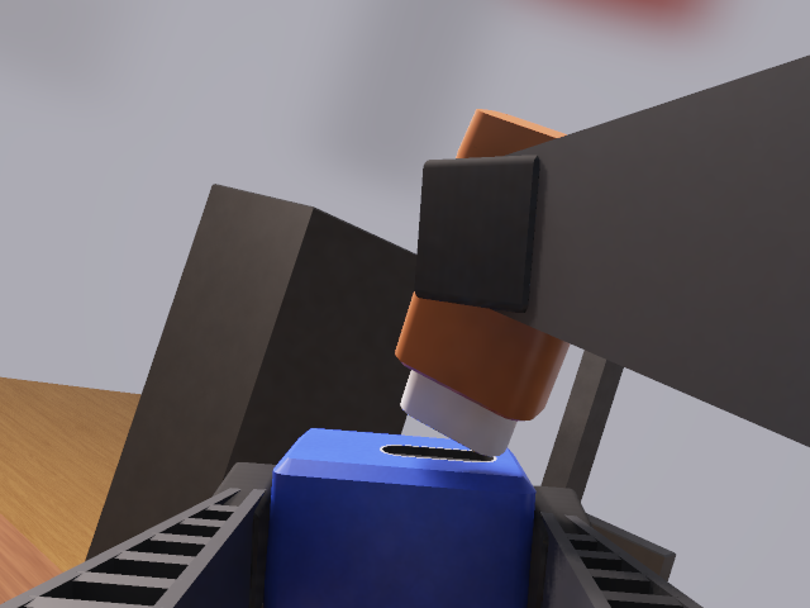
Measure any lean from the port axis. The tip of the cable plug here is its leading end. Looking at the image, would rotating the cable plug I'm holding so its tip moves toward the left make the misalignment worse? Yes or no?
Yes

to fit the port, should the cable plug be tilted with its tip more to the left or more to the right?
right

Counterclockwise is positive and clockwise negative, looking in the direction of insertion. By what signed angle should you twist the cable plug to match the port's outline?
+25.2°

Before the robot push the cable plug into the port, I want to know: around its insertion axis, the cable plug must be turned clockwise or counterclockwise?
Counterclockwise

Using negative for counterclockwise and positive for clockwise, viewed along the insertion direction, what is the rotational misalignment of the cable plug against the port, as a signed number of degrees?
+25.2°

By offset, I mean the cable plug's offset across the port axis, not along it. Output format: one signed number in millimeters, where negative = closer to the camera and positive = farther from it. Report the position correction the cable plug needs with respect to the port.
7.7

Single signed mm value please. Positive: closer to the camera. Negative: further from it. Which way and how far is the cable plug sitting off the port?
7.7

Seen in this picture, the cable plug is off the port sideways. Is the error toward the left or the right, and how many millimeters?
Toward the right, 1.9 mm

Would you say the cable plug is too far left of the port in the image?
No

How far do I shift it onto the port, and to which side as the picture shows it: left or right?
1.9 mm to the left

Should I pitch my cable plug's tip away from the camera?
No.

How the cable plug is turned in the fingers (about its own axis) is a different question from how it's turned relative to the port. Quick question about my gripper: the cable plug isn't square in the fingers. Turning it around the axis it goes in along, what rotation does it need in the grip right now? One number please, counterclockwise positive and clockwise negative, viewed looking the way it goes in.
-21.0°
